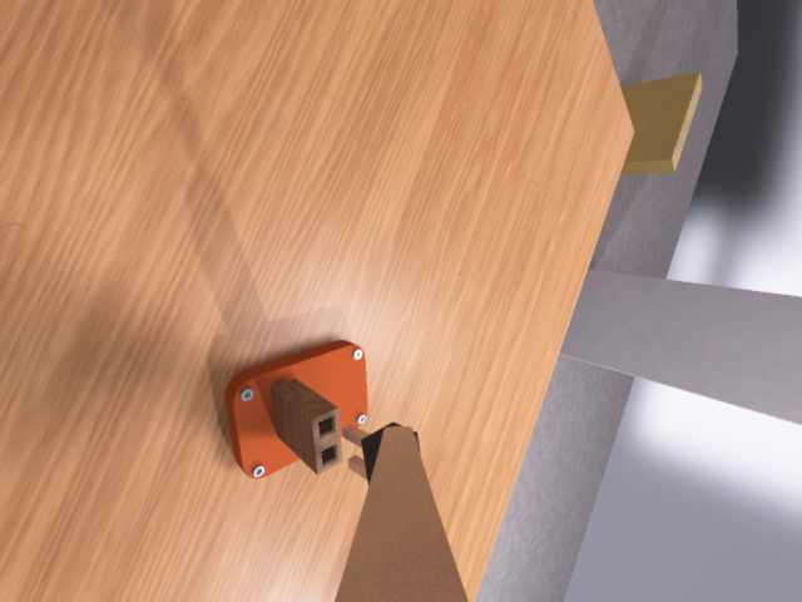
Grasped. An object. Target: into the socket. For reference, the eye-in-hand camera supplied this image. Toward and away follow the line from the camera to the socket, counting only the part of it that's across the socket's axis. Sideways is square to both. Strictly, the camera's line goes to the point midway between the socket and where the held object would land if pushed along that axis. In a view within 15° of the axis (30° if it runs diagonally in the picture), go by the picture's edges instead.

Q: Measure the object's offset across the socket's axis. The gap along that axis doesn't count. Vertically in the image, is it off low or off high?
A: High

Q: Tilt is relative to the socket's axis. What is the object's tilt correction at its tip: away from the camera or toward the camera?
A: The tip needs 7° toward the camera.

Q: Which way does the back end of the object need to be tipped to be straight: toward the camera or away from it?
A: The back end needs to be tipped away from the camera.

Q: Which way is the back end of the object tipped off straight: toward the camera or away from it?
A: The back end is tipped toward the camera.

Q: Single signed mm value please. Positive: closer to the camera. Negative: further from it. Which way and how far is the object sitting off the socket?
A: -3.0

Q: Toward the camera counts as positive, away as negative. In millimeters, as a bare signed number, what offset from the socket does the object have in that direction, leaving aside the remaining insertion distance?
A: -3.0

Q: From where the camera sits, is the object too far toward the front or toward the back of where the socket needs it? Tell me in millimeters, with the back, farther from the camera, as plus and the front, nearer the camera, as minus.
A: +3.0 mm

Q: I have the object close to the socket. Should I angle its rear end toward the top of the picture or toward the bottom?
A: Bottom

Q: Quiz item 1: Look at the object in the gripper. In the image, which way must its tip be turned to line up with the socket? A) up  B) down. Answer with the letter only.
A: A
